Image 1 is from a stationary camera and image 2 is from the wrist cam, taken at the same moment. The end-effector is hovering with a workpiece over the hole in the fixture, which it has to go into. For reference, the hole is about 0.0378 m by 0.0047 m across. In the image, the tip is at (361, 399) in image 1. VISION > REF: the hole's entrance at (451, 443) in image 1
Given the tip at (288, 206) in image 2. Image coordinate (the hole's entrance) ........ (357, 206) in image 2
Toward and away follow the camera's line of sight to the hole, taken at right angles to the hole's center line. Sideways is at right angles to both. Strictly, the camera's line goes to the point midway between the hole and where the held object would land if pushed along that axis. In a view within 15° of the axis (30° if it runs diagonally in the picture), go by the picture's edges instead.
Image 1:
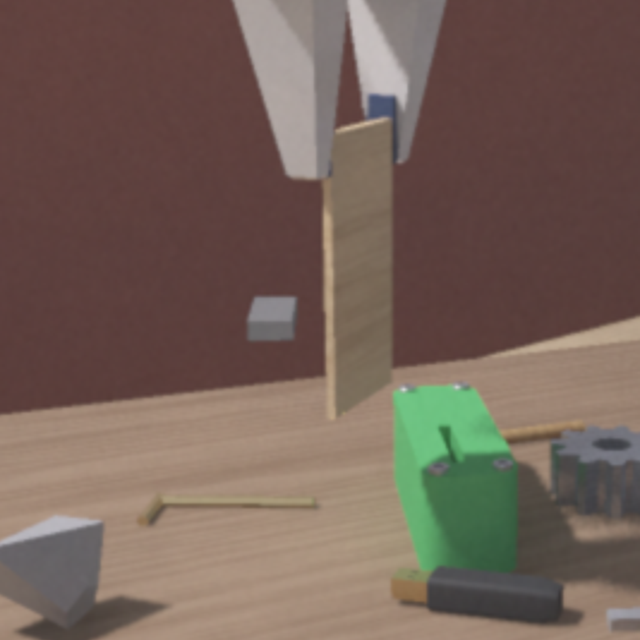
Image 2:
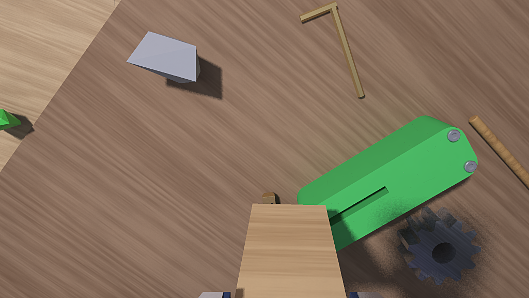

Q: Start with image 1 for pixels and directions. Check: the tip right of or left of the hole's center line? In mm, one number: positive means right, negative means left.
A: -28.6
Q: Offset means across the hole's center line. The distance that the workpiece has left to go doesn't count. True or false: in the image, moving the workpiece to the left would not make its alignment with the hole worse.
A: False
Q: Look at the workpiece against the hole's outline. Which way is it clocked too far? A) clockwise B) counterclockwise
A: A
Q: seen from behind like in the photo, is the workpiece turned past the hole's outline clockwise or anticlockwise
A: clockwise
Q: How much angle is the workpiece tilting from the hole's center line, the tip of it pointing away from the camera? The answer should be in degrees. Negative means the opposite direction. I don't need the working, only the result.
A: 3.8
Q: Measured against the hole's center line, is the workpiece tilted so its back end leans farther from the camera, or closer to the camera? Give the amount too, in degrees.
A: 3.8° closer
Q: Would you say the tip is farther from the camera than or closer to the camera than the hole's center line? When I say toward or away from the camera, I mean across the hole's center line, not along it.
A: closer
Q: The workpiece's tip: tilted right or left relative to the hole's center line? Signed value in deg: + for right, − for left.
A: -0.5
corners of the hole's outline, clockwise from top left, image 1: (437, 426), (450, 425), (467, 461), (452, 462)
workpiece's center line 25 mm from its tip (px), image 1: (360, 322)
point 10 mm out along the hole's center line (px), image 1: (451, 415)
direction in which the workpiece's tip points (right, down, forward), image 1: [-0.05, 0.95, 0.32]
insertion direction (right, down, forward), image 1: [-0.03, 0.97, 0.26]
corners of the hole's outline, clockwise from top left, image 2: (326, 220), (385, 185), (389, 192), (330, 226)
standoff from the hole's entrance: 25.3 mm
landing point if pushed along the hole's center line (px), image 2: (285, 187)
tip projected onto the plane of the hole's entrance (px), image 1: (362, 477)
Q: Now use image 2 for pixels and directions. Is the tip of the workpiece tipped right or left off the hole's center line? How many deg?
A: 3.7° right
